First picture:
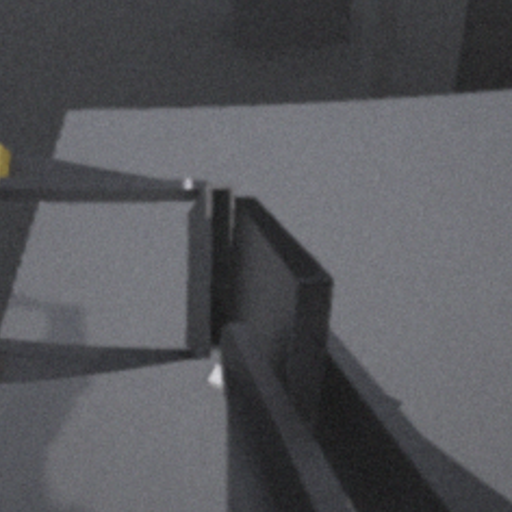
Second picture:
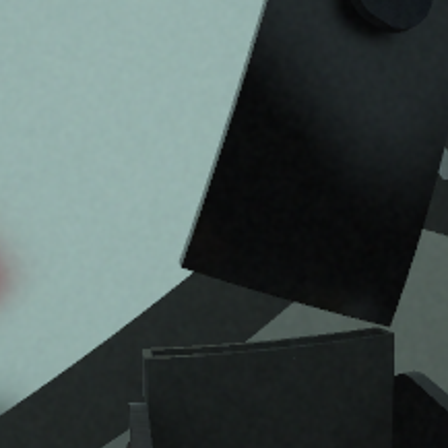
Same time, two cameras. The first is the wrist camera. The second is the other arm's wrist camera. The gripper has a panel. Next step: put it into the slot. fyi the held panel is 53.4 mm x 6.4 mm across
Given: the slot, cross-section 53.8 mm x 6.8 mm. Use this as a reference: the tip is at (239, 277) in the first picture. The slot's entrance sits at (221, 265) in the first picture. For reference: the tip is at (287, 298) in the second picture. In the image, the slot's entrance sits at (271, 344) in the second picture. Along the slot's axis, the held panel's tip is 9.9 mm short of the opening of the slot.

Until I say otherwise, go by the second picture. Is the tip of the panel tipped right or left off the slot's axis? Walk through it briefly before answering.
Tip at (287, 298)
50 mm back along its center line: (351, 95)
If it were straight, that would be at (276, 87)
The difference has a component of 74.0 px right
At about 4.12 px/mm, that's 74.0 / 4.12 = 18.0 mm
Its back end leans asin(18.0 / 50) = 21° that way, so its tip points left
Final answer: Left
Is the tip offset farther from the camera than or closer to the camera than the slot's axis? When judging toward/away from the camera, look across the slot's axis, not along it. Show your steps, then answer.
Tip at (287, 298), slot at (271, 344)
Gap along the axis ≈ 9.9 mm
Pushed straight in, it lands at (288, 339)
Its miss has a component of 4.9 px farther from the camera
Scale that way ≈ 0.91 px/mm
Offset = 4.9 / 0.91 = 5.4 mm
Final answer: Farther
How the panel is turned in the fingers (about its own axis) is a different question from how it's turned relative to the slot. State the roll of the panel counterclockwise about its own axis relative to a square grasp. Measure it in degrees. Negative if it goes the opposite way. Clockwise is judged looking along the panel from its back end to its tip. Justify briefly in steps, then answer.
Across its tip, its midline runs from (179, 265) to (384, 324)
Square in the fingers, that would run from (181, 267) to (379, 321)
So it's rolled about 6° clockwise
Final answer: -6
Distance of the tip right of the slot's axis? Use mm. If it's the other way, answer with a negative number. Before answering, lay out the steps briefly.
Tip at (287, 298), slot at (271, 344)
Gap along the axis ≈ 9.9 mm
Pushed straight in, it lands at (288, 339)
Its miss has a component of 16.9 px right
Scale that way ≈ 4.35 px/mm
Offset = 16.9 / 4.35 = 3.9 mm
Final answer: 3.9
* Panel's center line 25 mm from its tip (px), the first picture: (249, 301)
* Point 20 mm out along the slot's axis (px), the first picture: (232, 258)
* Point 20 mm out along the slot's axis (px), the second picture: (269, 258)
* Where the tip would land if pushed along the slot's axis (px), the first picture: (233, 280)
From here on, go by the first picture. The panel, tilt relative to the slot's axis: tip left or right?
Right
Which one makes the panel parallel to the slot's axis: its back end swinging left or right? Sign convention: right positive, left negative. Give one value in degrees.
6
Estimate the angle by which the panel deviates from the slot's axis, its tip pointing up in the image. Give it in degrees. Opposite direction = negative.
20
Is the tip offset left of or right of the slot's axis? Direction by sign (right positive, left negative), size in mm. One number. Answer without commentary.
3.9
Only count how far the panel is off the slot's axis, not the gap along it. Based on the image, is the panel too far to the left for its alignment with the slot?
No
